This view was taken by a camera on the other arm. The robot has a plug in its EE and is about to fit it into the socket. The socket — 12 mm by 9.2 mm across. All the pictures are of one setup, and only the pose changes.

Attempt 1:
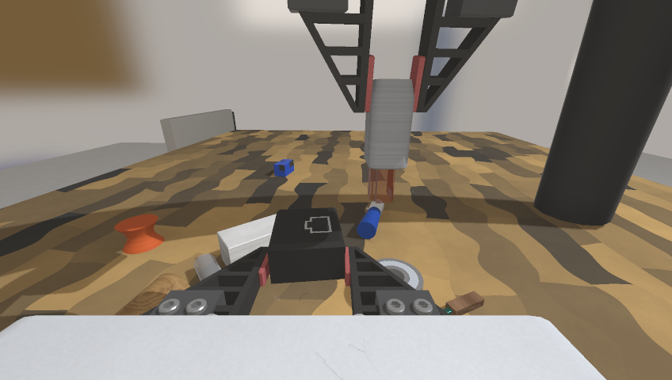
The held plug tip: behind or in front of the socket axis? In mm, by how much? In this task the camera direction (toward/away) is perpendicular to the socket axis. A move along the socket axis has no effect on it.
3.5 mm behind
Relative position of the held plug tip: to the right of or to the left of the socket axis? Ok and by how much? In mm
25.5 mm right
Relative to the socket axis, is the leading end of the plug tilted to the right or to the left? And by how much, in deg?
0°
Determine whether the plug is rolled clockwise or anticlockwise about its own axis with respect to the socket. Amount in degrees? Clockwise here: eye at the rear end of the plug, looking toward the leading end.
4° clockwise
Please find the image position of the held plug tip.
[381, 197]

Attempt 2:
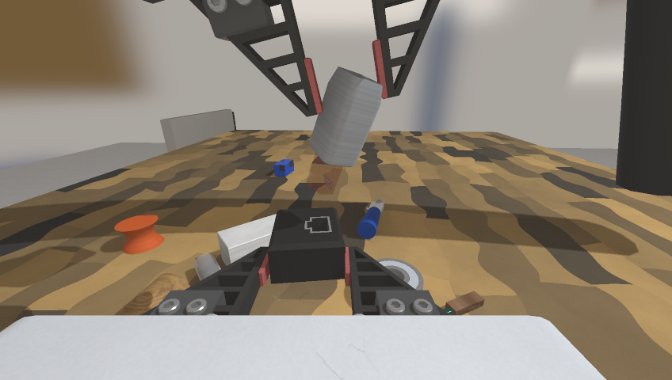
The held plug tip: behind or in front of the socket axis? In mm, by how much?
4.2 mm behind
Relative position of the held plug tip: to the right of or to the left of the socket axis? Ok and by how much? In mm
0.1 mm right
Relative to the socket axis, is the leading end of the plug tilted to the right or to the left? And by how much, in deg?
18° left
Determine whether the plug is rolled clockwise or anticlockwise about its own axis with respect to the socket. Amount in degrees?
22° anticlockwise
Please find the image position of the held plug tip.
[319, 186]

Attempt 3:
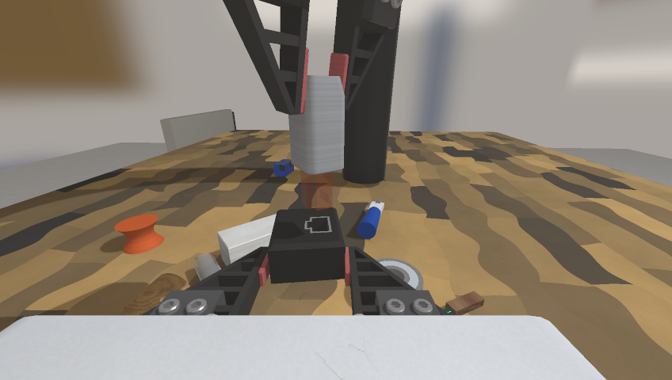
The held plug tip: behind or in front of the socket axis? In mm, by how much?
5.6 mm in front
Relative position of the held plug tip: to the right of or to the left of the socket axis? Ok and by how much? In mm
0.9 mm left
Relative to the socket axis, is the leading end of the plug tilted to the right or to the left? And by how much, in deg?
0°
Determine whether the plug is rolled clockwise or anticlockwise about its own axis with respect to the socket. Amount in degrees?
25° anticlockwise
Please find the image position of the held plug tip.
[317, 203]

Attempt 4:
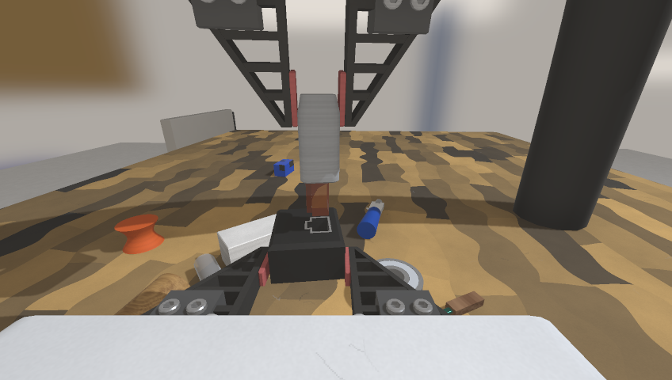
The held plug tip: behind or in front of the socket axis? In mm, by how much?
0.0 mm
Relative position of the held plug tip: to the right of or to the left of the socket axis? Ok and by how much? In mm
0.0 mm
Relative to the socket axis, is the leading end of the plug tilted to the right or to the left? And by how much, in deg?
0°
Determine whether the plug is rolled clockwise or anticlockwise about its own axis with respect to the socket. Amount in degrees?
0°
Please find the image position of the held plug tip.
[320, 210]

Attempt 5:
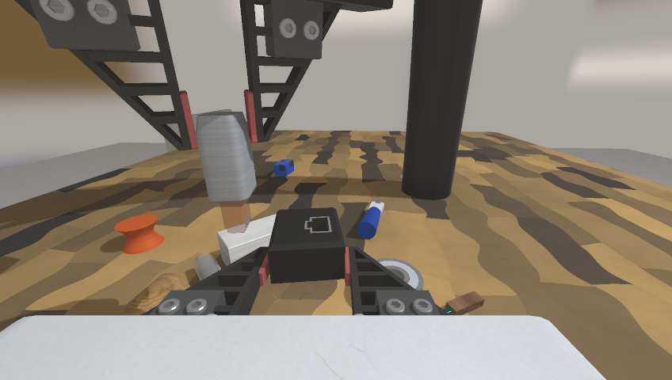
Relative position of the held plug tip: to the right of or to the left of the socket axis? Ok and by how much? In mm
33.0 mm left
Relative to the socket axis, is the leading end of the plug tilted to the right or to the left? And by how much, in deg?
1° right
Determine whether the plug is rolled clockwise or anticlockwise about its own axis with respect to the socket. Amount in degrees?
2° clockwise
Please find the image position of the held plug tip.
[240, 225]

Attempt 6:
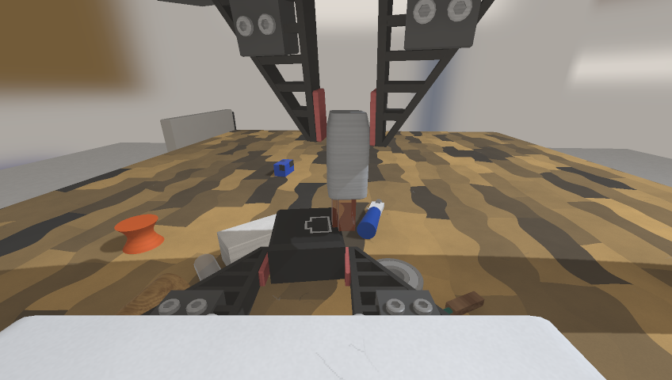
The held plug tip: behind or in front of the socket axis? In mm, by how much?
1.9 mm in front
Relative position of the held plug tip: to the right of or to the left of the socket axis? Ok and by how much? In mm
10.6 mm right
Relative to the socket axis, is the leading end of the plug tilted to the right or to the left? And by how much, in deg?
0°
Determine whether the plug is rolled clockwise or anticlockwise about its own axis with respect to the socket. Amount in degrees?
1° clockwise
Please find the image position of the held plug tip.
[345, 224]

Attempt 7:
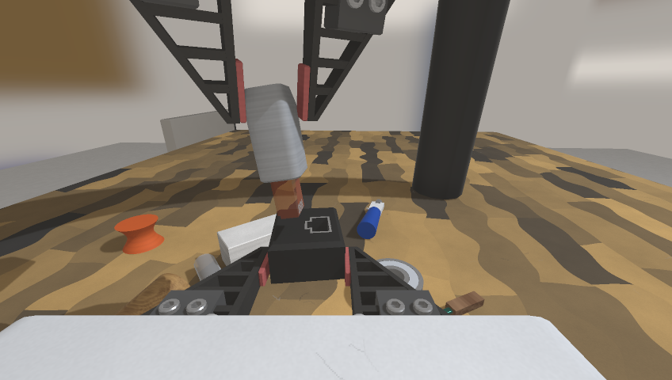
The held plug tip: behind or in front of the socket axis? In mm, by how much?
6.3 mm in front
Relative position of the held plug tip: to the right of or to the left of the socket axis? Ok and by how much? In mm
10.7 mm left
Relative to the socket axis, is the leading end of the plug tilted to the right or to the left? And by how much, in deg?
8° right
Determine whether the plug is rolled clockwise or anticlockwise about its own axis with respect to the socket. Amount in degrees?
9° clockwise
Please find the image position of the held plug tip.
[293, 212]
